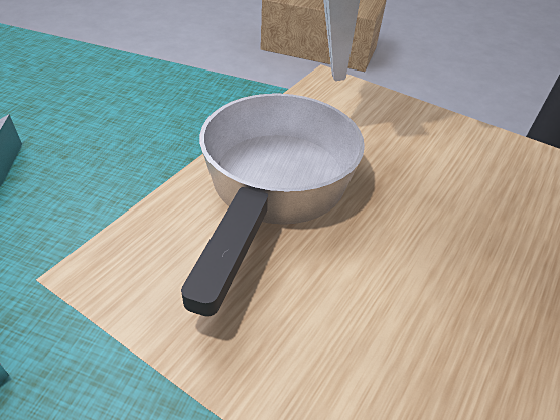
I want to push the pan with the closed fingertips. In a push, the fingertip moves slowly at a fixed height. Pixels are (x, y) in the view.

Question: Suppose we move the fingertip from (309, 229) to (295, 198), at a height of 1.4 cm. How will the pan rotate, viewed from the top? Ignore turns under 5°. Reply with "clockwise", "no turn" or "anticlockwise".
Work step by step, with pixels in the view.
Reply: In the view, it goes mostly up.
The center of mass is at (277, 168).
The push's line passes through the center of mass.
Pushing up, through the center of mass, slides it with almost no turn.
Answer: no turn
